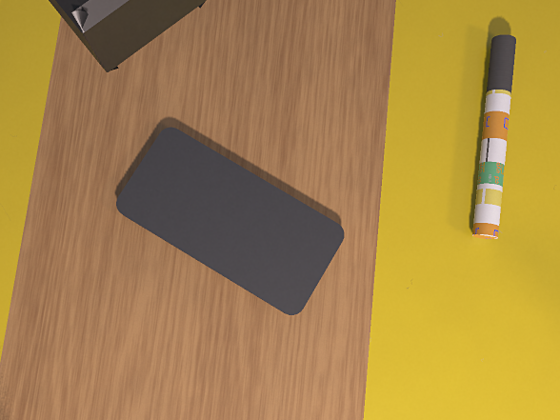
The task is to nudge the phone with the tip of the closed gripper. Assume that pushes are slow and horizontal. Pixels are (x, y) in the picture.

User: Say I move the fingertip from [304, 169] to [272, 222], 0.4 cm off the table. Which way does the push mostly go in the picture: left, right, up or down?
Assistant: down

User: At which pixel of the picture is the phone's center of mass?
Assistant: [230, 219]

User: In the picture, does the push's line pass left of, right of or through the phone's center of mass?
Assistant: Right of it

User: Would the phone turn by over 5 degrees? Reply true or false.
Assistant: true
